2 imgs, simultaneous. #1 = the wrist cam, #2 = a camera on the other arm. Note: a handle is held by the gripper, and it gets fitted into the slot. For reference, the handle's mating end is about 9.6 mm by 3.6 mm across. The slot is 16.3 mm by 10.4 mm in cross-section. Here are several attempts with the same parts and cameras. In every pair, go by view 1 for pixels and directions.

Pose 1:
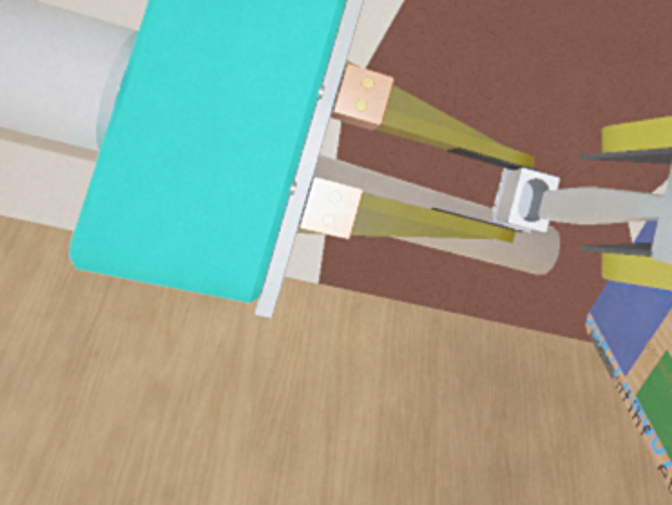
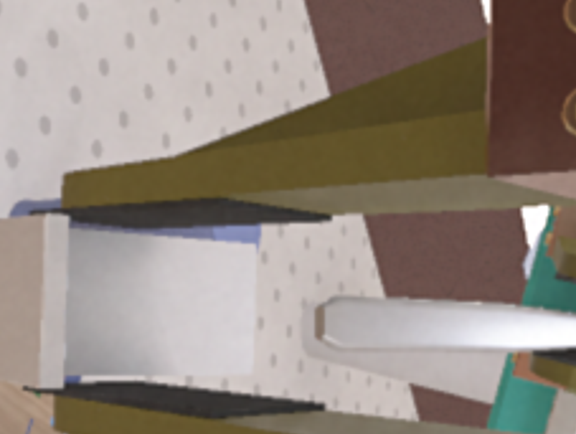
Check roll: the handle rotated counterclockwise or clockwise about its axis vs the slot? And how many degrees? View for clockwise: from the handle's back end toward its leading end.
0 degrees
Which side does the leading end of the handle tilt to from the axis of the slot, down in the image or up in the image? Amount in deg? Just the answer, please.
0 degrees
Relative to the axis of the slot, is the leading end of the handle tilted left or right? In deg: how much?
0 degrees
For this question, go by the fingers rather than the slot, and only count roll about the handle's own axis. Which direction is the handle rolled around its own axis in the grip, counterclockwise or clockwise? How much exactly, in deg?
Clockwise, 14 degrees
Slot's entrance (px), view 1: x=534, y=200
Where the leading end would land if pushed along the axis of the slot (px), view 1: x=531, y=204

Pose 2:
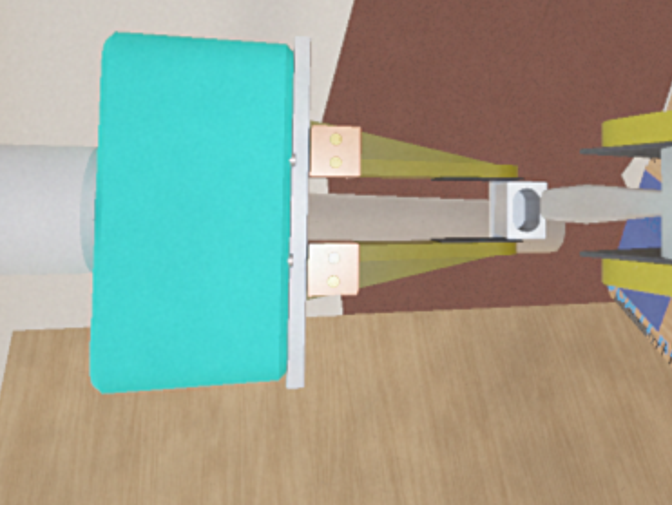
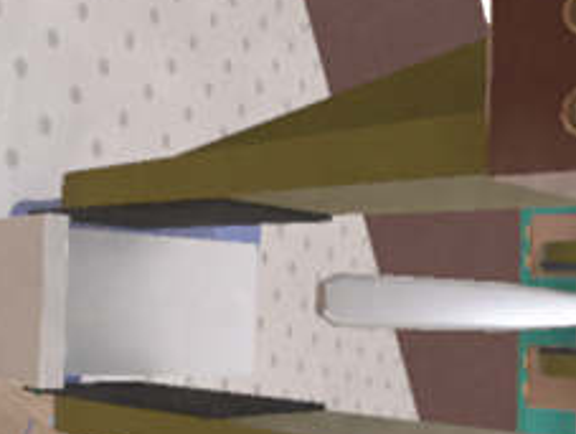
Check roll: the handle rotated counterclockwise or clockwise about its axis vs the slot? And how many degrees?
0 degrees
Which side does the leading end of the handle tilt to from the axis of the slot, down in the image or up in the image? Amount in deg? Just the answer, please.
0 degrees
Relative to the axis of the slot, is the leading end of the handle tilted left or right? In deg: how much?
0 degrees
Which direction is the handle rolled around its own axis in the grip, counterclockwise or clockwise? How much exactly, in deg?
0 degrees
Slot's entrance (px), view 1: x=526, y=210
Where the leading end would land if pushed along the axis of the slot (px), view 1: x=530, y=204

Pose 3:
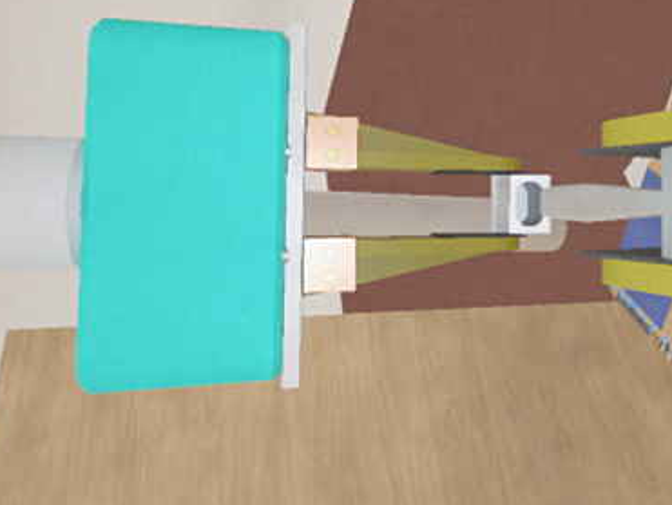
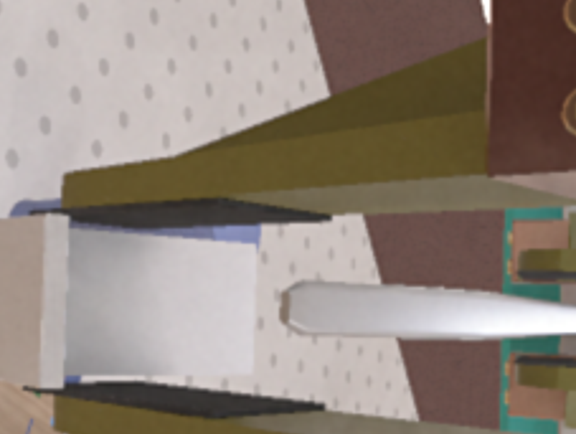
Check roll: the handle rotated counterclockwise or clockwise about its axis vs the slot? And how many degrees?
0 degrees
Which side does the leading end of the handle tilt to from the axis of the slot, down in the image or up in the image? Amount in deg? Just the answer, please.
0 degrees
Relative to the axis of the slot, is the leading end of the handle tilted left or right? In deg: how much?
0 degrees
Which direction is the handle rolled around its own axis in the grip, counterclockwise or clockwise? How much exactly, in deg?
0 degrees
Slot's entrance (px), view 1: x=530, y=204
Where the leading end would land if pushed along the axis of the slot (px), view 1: x=534, y=202

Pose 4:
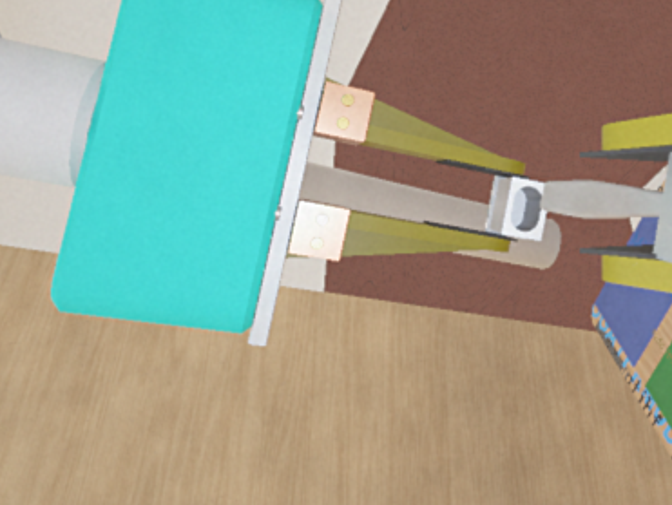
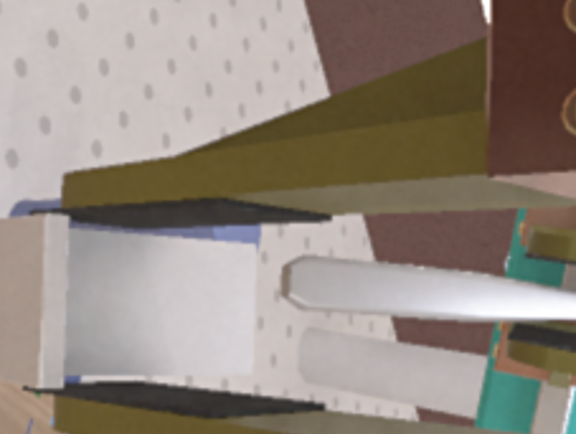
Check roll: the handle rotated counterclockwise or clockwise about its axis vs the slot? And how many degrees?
Counterclockwise, 1 degree
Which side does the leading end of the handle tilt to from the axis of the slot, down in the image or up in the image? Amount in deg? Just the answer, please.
Up, 1 degree
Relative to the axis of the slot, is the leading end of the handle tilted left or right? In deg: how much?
0 degrees
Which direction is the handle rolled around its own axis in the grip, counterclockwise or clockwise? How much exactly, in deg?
Clockwise, 10 degrees
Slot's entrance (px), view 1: x=526, y=209
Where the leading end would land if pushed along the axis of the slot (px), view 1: x=535, y=196

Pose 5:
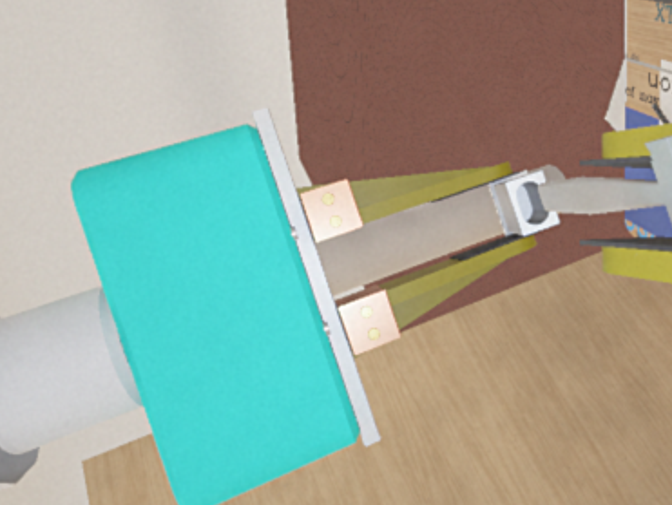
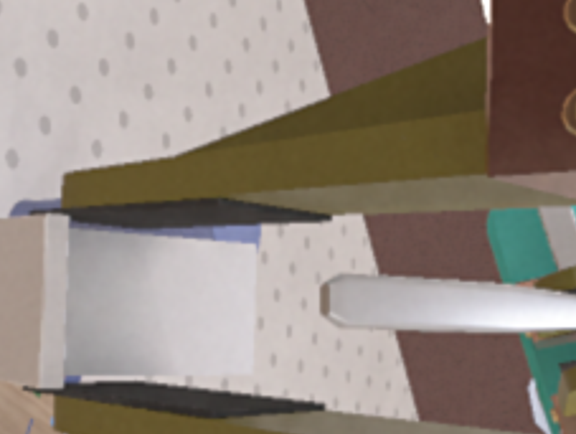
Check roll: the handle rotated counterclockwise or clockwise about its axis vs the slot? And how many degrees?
0 degrees
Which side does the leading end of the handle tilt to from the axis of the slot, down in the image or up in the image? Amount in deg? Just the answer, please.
0 degrees
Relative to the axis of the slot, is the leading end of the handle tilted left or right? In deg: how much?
0 degrees
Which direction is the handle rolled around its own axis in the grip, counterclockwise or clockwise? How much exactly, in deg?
Counterclockwise, 19 degrees
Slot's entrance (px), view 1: x=532, y=203
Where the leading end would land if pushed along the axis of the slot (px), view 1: x=530, y=197

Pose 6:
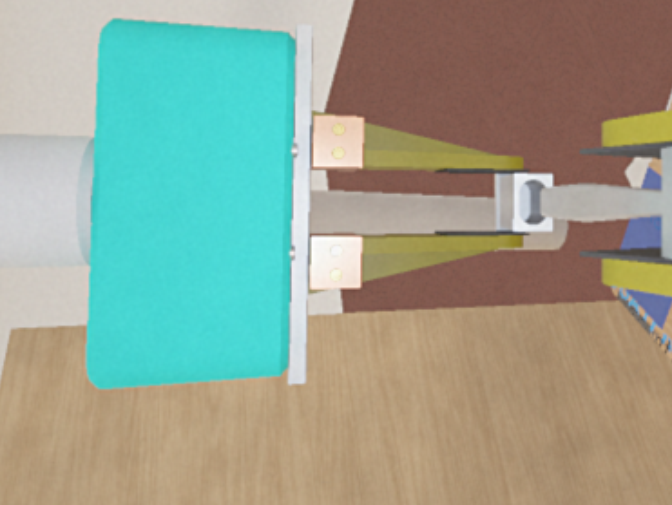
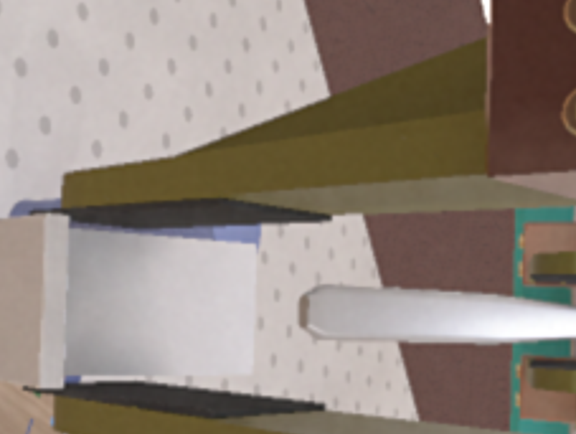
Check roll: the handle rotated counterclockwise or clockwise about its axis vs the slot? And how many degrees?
0 degrees
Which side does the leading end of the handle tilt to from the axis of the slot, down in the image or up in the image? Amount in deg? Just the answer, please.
0 degrees
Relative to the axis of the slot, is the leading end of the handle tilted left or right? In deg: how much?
0 degrees
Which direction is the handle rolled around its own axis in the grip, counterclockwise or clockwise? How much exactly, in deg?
0 degrees
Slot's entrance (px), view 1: x=533, y=202
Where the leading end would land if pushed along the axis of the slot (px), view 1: x=533, y=202
